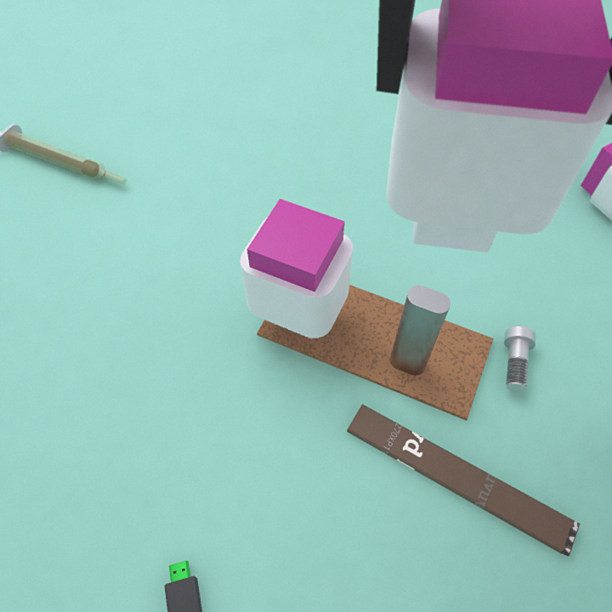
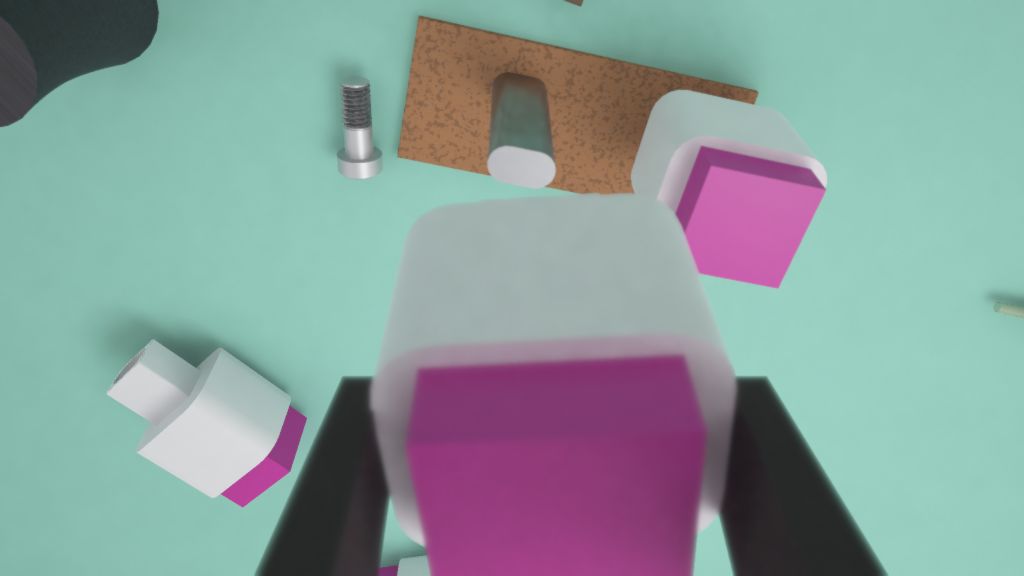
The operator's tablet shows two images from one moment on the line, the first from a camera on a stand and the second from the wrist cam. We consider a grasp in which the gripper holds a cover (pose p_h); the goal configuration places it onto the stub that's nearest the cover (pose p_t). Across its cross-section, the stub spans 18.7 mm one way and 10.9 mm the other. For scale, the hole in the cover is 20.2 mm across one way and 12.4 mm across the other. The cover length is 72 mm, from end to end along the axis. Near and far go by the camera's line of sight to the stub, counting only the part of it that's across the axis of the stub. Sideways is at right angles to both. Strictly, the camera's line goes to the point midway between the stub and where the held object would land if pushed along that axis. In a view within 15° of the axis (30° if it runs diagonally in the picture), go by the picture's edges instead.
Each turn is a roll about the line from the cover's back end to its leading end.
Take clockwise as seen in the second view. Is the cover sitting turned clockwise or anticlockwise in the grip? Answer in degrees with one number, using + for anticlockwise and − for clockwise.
4
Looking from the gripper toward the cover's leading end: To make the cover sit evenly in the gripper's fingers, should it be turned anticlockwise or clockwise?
Clockwise
